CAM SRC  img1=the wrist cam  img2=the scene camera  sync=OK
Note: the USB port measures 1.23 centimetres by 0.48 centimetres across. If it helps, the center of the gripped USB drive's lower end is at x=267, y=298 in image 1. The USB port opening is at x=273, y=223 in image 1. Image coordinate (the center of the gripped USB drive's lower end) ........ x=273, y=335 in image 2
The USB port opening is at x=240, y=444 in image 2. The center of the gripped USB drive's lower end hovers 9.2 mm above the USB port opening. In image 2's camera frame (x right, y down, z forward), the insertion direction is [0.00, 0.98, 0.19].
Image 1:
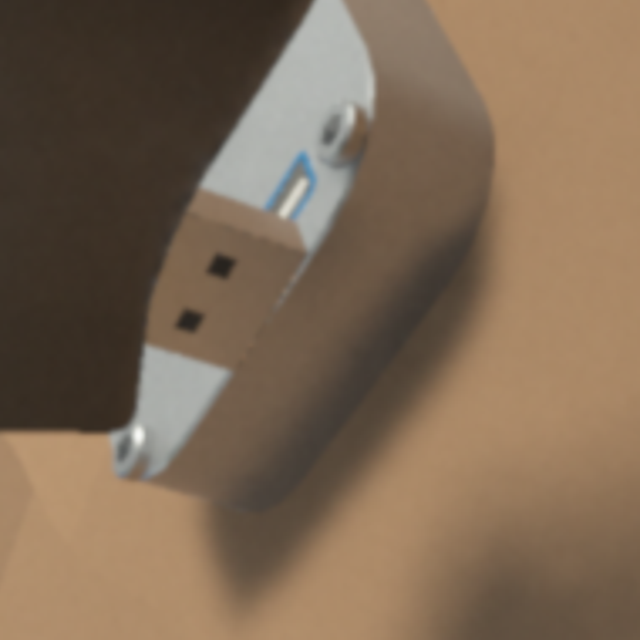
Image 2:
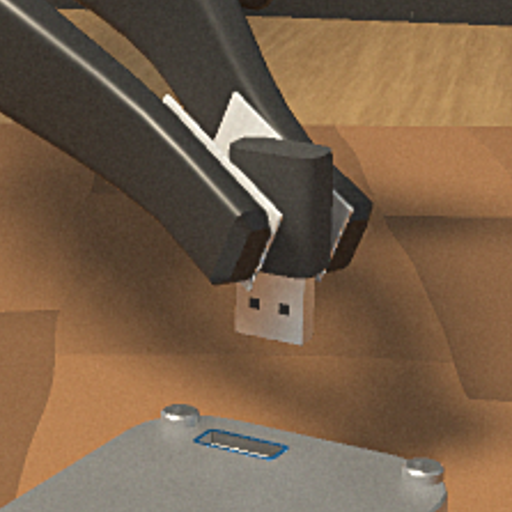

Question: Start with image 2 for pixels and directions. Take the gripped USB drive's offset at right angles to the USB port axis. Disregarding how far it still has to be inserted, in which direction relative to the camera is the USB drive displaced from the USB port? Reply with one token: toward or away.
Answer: away
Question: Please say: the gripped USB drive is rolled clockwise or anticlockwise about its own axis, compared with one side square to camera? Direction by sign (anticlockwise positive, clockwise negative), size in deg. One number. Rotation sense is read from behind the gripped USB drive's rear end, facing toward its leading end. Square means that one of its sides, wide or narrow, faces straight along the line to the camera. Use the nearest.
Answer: -24
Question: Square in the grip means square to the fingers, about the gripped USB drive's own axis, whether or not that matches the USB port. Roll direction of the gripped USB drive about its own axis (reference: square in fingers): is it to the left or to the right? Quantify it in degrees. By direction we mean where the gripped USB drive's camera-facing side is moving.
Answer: right, 25°
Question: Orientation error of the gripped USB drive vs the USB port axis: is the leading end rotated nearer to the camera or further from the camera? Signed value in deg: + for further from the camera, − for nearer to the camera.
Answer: 2
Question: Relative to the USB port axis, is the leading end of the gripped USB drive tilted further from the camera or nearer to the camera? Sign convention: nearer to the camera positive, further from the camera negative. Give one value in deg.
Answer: -2
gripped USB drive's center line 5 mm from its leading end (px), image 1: x=209, y=279
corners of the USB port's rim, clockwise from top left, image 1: x=301, y=157, x=312, y=186, x=245, y=288, x=237, y=257
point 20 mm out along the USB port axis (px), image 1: x=77, y=151
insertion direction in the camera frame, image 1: [0.91, 0.28, 0.31]
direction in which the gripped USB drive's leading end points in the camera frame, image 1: [0.92, 0.27, 0.28]
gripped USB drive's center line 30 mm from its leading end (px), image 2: x=280, y=156
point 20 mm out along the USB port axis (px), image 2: x=242, y=316
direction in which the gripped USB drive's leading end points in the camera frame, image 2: [-0.01, 0.98, 0.22]
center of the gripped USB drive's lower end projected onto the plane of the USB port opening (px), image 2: x=272, y=389
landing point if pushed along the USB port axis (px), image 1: x=366, y=333
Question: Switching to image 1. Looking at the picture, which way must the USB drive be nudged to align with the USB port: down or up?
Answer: Up
